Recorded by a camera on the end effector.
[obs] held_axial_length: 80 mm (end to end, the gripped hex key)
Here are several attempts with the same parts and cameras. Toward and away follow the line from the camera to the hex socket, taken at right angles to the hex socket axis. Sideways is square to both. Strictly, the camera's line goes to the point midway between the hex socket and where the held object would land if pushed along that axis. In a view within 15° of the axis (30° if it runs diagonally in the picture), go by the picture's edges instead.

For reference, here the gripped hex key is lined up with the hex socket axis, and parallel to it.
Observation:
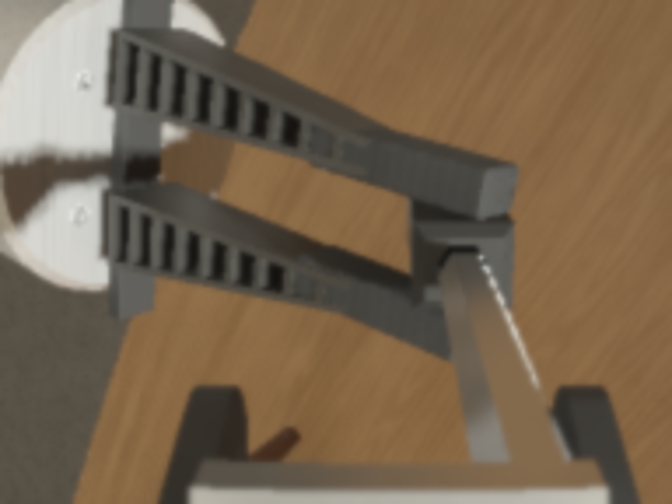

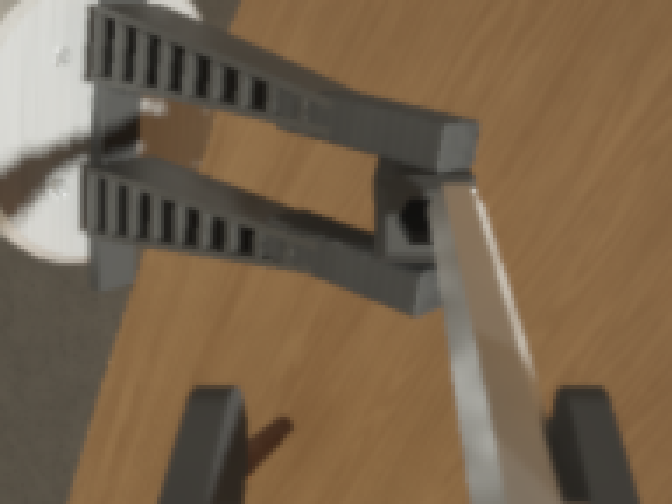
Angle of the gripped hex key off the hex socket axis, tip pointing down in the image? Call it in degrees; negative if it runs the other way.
-13

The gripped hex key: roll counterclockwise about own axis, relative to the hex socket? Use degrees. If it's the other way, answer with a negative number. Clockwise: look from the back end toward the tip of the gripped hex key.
0

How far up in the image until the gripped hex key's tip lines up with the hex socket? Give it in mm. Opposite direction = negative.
-4.4

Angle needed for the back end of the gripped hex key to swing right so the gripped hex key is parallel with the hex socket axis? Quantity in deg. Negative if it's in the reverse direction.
-1

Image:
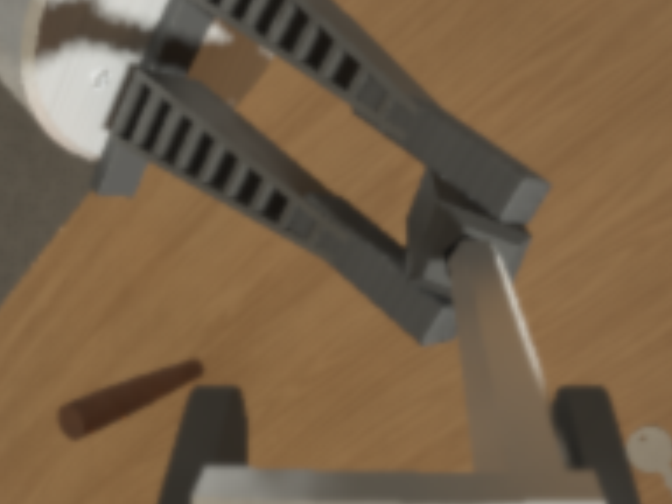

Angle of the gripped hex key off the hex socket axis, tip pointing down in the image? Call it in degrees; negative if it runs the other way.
-2

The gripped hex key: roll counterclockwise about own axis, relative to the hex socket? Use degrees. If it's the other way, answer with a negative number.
+21

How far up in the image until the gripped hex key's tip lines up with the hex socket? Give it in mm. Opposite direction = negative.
-1.3

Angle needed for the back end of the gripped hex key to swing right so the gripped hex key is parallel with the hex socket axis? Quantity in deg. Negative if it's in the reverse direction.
+1

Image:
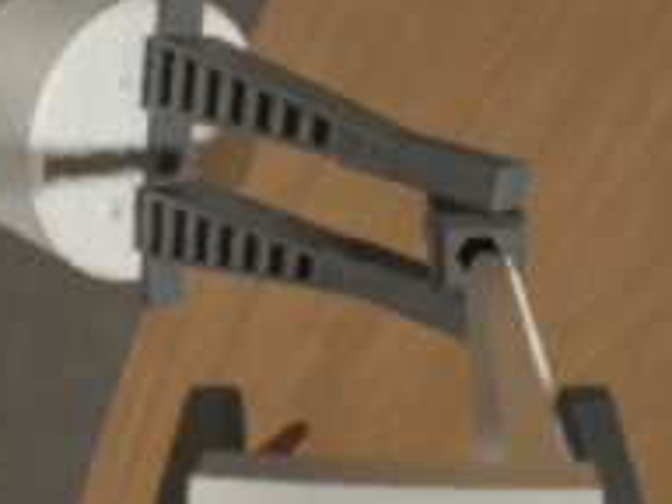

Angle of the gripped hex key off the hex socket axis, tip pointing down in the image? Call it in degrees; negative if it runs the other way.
0

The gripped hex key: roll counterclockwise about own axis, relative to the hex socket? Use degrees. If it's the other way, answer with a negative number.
0

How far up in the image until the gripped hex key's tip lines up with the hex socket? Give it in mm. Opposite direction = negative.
-1.4

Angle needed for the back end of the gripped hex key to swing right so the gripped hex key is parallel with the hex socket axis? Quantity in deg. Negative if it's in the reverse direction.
+4

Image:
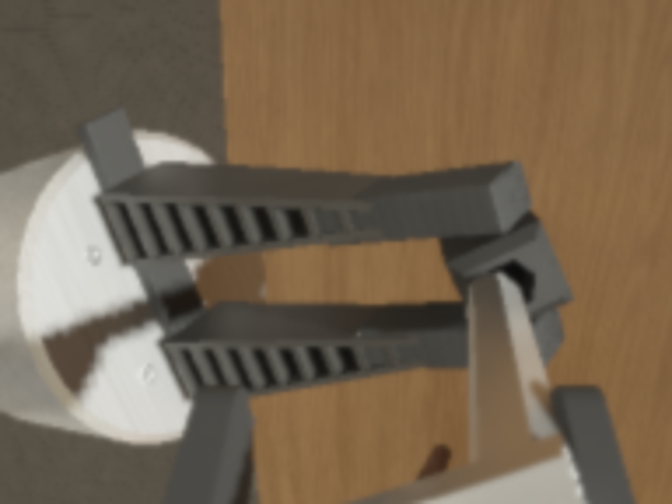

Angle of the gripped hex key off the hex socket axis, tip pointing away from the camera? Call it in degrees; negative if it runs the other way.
+6

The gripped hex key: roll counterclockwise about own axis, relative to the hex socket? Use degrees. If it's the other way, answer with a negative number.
-4

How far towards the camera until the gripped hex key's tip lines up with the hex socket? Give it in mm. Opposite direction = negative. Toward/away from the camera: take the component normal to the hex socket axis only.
+0.1

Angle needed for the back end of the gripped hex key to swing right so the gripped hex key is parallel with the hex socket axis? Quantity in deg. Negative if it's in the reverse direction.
+3

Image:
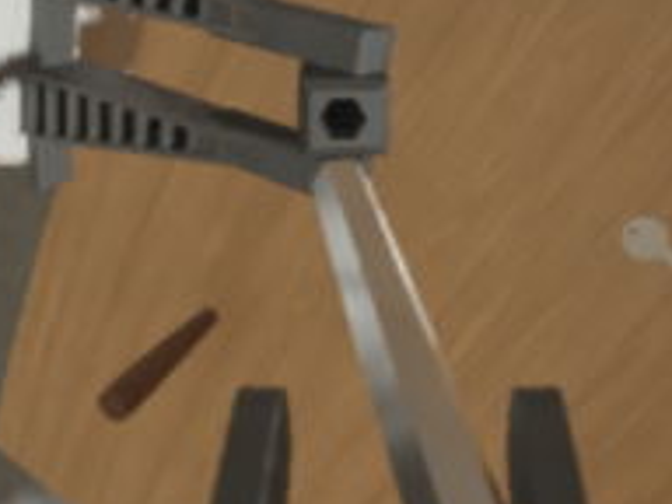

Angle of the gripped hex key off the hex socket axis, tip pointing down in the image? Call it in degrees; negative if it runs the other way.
-9

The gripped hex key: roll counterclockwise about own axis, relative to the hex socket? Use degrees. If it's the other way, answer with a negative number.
+1

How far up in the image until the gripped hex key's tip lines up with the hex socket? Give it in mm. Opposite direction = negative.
+4.1

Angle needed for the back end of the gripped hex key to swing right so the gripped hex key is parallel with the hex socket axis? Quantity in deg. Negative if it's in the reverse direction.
-7

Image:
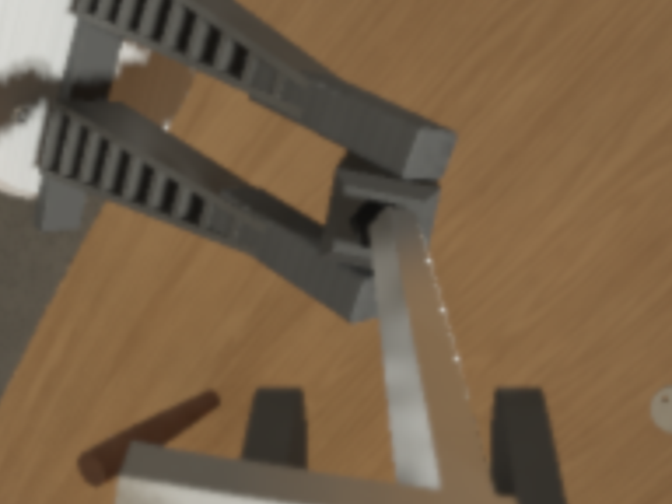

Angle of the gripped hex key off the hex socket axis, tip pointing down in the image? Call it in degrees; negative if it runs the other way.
-8

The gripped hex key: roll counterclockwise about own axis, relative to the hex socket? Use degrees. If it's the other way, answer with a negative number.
-1

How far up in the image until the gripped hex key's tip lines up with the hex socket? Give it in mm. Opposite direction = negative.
+0.6

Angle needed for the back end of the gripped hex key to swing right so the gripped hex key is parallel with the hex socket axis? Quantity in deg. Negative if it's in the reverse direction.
-4

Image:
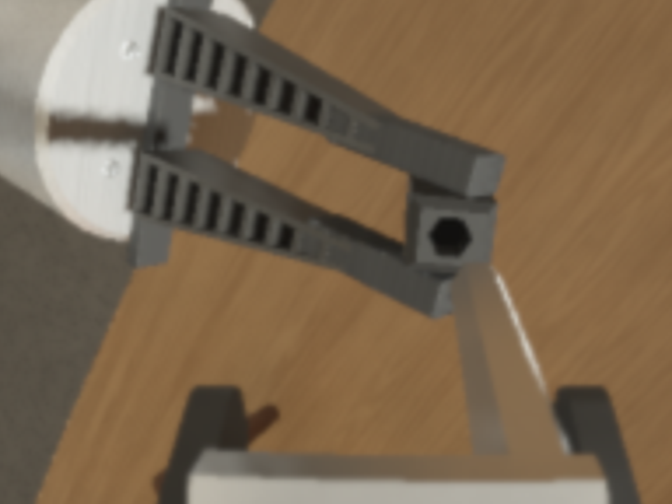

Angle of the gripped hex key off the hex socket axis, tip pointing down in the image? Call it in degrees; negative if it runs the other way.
+1

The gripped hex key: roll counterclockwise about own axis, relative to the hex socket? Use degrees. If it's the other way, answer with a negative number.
+5

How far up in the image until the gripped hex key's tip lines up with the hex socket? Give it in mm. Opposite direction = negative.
+2.2

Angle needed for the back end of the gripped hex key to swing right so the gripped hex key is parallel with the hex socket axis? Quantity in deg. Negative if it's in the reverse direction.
+1
